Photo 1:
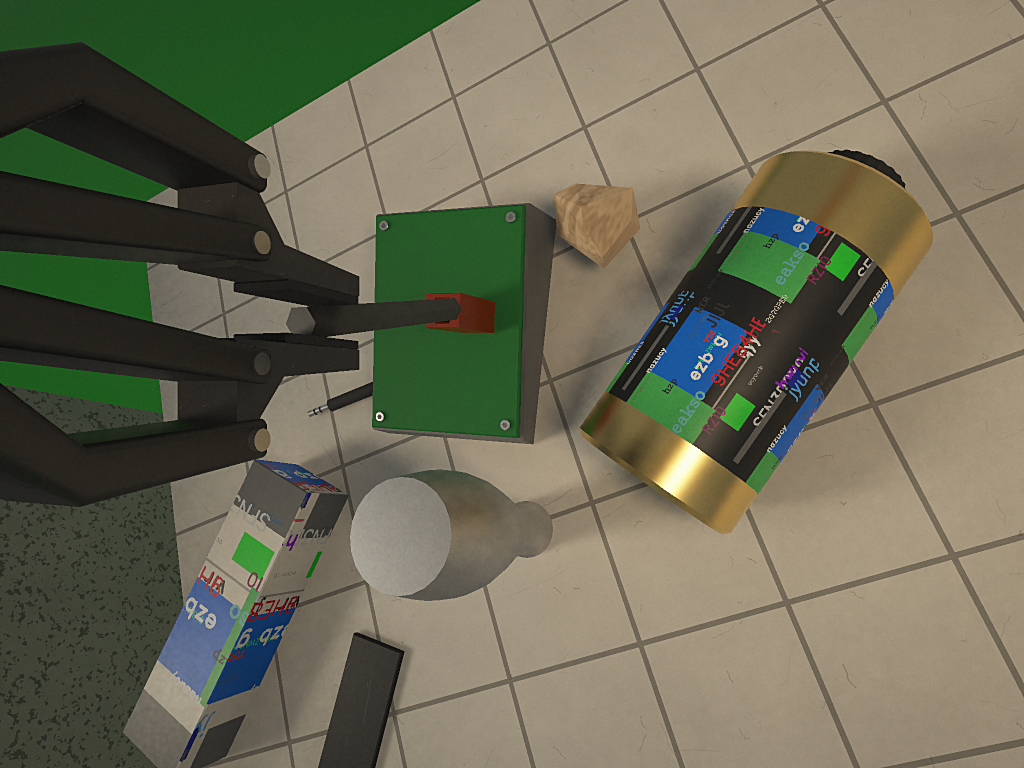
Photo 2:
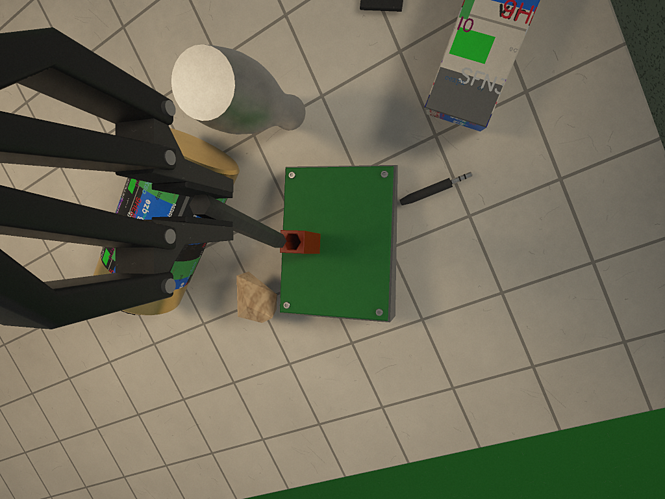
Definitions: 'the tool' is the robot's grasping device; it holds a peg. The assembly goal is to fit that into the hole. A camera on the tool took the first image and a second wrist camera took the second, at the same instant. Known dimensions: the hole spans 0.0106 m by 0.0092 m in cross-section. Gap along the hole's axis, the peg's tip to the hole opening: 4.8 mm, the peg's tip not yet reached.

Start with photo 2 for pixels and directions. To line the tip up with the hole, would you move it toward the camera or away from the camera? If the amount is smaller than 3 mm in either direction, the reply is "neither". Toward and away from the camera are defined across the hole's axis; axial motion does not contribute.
toward
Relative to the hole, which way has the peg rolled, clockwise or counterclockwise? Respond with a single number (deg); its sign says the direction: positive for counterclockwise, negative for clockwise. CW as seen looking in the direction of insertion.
+2
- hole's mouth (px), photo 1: (442, 310)
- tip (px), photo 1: (450, 309)
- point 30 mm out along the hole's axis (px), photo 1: (400, 302)
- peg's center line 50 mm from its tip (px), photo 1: (372, 316)
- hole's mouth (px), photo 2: (291, 241)
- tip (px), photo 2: (279, 241)
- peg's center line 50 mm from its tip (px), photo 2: (238, 222)
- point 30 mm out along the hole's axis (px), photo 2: (271, 239)
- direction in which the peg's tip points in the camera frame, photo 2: [0.23, 0.16, 0.96]
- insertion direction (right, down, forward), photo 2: [0.24, 0.02, 0.97]
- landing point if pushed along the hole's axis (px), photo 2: (282, 241)
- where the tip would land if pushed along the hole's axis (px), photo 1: (456, 310)
